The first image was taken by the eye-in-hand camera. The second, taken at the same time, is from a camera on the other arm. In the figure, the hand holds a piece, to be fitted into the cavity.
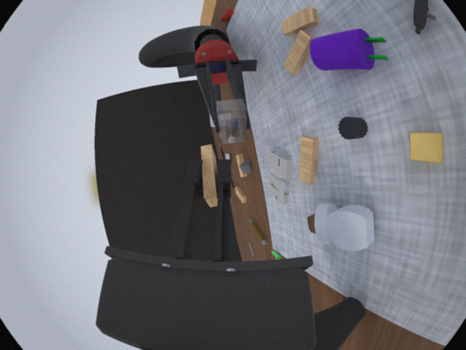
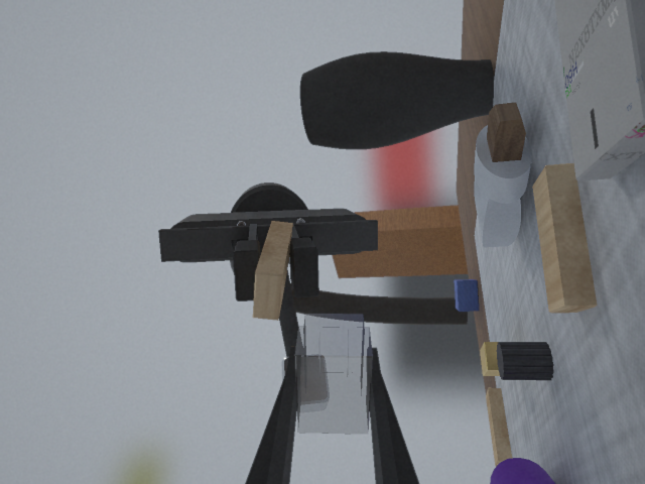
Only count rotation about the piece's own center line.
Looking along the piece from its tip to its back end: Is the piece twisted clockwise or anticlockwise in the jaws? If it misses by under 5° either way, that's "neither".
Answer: Clockwise

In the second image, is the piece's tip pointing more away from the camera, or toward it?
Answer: Toward
